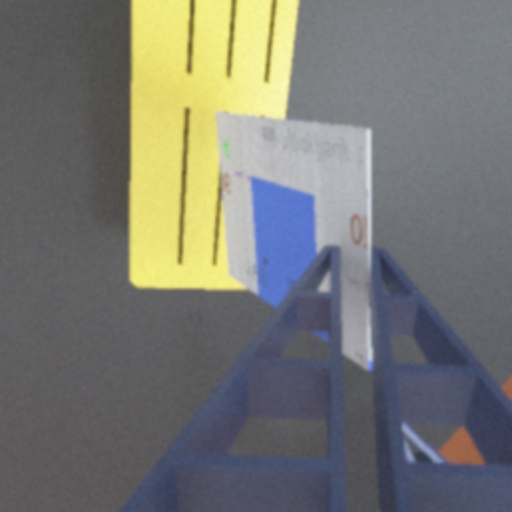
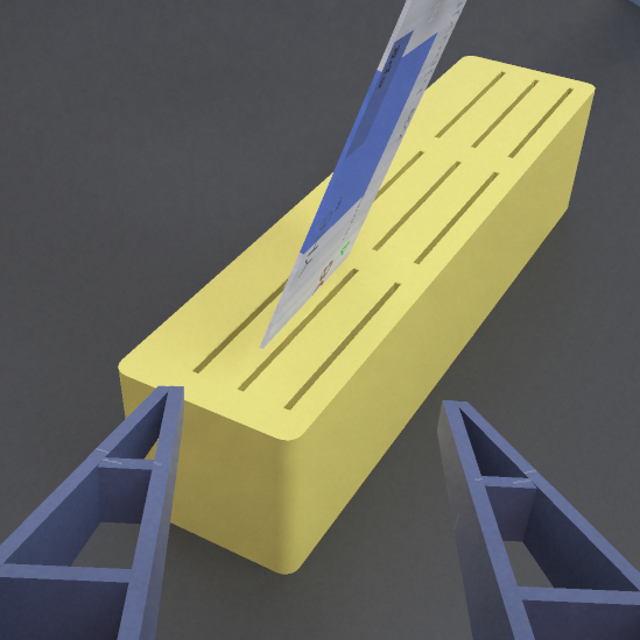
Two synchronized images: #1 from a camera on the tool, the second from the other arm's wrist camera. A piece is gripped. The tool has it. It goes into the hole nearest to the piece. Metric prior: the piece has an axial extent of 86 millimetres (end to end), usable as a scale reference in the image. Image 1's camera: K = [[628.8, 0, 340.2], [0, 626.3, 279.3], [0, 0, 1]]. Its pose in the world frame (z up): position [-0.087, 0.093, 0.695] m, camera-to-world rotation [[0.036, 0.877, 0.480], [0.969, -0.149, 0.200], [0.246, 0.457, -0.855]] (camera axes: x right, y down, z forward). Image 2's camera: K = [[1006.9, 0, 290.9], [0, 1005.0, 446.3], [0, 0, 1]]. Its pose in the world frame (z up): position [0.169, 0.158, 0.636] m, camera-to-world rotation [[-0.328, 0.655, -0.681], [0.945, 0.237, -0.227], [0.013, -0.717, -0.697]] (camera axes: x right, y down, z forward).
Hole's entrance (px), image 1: [219, 193]
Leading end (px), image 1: [223, 196]
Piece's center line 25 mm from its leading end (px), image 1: [254, 209]
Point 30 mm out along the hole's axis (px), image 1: [228, 227]
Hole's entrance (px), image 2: [302, 324]
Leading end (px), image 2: [307, 298]
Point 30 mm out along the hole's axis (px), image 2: [304, 213]
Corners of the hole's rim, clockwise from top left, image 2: [351, 269], [357, 271], [244, 389], [238, 386]
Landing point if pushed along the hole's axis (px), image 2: [306, 322]
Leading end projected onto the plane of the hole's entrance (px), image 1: [221, 189]
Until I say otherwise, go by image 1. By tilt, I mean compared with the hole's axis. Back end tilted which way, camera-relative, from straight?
Toward the camera.
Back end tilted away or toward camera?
toward
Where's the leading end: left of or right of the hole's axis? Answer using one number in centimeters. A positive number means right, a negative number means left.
0.08
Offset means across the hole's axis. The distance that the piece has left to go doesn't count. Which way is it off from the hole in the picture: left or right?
Right
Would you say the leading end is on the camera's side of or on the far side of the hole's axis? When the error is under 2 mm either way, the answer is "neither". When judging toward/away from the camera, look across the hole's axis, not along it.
neither
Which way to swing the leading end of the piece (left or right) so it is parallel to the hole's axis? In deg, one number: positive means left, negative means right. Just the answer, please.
-18
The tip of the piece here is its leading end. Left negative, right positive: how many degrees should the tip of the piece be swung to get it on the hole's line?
18°
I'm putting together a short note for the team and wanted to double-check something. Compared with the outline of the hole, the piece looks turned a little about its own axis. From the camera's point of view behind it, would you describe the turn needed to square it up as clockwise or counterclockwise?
Clockwise
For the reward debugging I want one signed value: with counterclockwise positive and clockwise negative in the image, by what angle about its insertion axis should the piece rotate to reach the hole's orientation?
-6°
